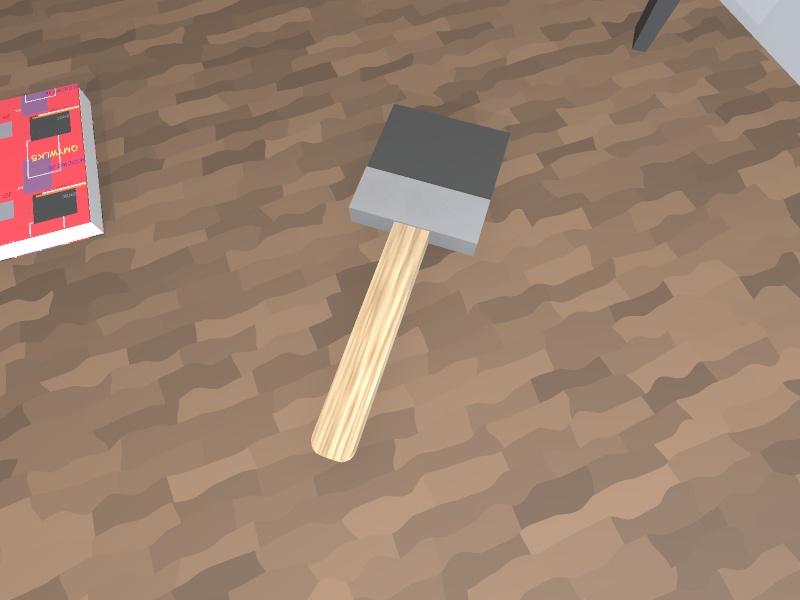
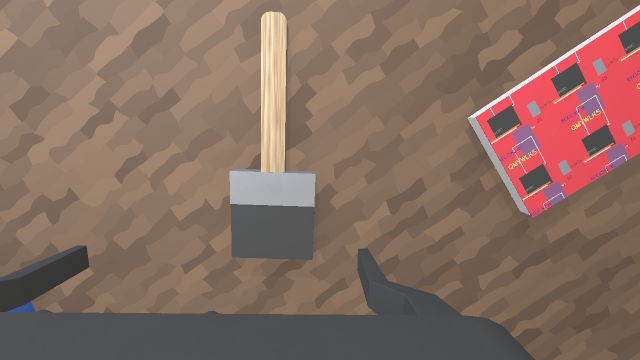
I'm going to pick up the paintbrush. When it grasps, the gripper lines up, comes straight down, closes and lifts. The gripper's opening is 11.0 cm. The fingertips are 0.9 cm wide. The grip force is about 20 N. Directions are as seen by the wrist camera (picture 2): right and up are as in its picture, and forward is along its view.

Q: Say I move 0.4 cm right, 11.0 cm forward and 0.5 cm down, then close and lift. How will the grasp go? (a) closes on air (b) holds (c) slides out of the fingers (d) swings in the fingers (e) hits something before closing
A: b

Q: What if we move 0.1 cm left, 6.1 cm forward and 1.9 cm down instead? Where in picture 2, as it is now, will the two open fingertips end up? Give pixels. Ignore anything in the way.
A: [170, 259] and [343, 261]

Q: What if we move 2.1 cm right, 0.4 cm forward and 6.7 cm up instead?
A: [146, 95] and [404, 99]
